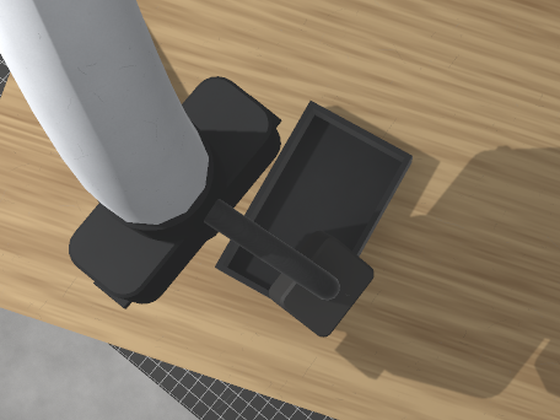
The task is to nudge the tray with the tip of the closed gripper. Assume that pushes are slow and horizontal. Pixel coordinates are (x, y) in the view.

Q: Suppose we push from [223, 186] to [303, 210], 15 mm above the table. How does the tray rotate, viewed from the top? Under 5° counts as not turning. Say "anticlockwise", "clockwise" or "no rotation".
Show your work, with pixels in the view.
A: In the view, it goes mostly right.
The center of mass is at [315, 214].
The push's line passes through the center of mass.
Pushing right, through the center of mass, slides it with almost no turn.
Answer: no rotation
